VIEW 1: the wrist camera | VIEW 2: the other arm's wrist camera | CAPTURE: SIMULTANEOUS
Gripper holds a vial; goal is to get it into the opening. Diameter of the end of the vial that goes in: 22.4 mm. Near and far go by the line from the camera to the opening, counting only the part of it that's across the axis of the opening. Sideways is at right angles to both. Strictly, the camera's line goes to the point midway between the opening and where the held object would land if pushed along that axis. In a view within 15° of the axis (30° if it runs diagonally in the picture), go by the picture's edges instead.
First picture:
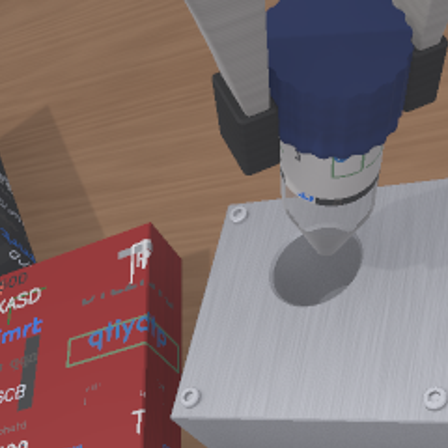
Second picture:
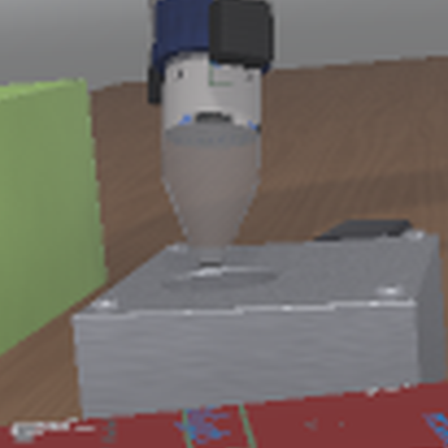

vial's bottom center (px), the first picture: [326, 247]
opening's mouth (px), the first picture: [314, 263]
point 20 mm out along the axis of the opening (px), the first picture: [286, 213]
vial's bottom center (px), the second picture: [209, 265]
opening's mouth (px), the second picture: [220, 279]
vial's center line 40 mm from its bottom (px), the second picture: [212, 97]
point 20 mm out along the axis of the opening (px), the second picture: [212, 191]
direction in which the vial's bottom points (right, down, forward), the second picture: [-0.03, 0.96, -0.28]
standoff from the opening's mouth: 2.7 mm
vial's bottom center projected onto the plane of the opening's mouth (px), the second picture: [210, 276]
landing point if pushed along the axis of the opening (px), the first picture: [329, 253]

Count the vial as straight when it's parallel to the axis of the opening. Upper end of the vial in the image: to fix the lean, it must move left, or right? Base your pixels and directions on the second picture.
left

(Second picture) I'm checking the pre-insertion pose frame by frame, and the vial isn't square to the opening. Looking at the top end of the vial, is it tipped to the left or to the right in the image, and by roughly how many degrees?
To the right, about 6°

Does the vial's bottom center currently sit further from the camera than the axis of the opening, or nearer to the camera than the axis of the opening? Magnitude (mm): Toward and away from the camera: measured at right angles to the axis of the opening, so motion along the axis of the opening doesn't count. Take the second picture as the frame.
further, 4.3 mm

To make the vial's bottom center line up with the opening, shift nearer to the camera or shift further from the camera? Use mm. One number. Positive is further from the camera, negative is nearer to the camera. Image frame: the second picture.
-4.3

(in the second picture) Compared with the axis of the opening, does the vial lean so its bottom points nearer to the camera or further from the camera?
nearer

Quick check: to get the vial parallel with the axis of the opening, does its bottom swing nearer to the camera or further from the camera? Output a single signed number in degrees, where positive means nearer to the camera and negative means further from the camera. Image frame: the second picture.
-21

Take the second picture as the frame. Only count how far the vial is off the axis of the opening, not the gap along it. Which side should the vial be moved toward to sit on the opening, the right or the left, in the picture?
right

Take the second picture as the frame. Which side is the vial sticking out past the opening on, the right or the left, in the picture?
left

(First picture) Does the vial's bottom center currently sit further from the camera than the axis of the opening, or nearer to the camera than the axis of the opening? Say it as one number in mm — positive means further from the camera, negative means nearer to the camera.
+0.5
